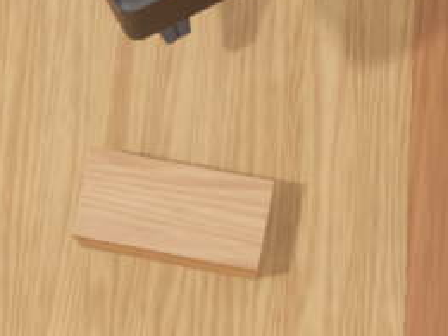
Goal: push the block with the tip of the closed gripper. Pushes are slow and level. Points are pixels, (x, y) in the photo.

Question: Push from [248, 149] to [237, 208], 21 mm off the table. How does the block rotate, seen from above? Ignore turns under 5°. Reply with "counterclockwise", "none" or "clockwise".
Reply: clockwise
